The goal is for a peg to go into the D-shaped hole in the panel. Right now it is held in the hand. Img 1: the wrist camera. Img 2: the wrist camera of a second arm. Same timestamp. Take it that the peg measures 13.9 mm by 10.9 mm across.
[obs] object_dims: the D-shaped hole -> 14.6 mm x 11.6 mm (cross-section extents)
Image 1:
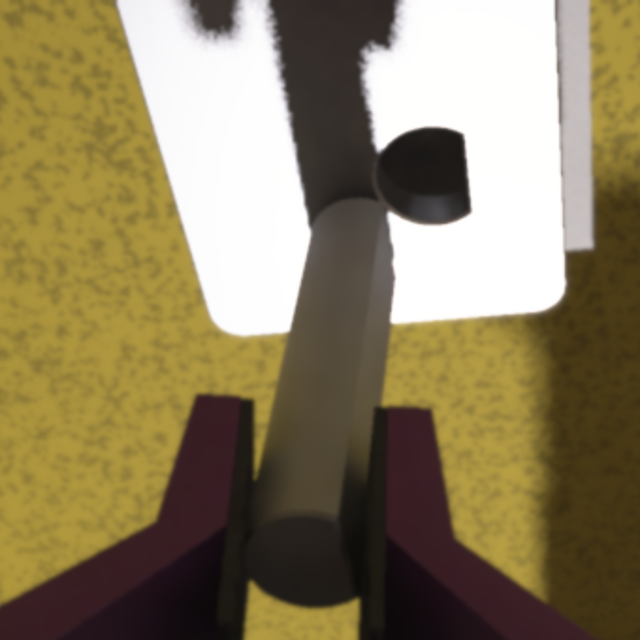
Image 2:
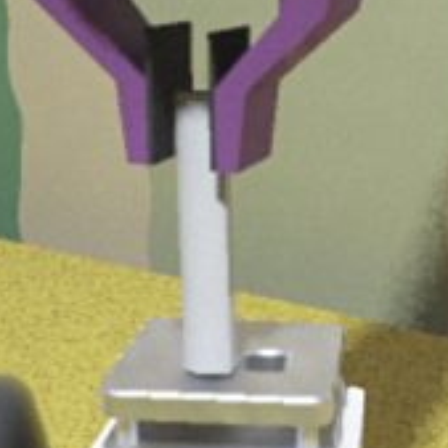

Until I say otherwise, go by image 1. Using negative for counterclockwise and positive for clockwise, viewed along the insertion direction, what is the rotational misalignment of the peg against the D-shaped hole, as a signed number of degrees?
-2.5°

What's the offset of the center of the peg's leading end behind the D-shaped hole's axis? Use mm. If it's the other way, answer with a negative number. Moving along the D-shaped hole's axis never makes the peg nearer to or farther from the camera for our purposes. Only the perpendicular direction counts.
10.0

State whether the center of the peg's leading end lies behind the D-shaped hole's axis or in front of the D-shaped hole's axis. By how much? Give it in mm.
10.0 mm behind

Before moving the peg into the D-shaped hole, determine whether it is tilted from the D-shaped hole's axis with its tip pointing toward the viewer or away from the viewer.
Away

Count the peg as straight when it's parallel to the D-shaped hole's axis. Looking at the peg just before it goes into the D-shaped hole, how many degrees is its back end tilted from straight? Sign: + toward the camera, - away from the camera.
+6.3°

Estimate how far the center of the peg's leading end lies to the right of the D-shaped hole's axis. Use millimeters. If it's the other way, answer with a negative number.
-9.1

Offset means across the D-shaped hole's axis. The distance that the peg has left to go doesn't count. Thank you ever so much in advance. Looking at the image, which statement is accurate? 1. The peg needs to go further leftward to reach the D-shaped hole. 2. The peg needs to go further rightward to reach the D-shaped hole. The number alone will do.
2
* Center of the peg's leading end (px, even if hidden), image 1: (361, 242)
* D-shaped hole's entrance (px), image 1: (432, 177)
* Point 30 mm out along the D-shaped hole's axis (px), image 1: (433, 333)
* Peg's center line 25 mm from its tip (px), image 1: (343, 353)
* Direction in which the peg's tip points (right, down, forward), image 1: [0.05, -0.67, 0.74]
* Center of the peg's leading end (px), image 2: (215, 367)
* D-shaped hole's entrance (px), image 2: (266, 361)
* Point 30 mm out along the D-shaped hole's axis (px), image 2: (266, 234)
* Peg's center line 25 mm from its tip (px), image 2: (212, 257)
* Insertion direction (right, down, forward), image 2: [-0.05, 0.94, 0.35]
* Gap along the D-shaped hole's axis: 0.9 mm
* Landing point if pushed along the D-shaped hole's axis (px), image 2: (215, 371)
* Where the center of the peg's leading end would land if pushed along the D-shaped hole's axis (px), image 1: (361, 238)

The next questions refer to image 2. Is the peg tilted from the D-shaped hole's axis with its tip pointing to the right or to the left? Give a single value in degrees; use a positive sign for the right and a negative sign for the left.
1.0
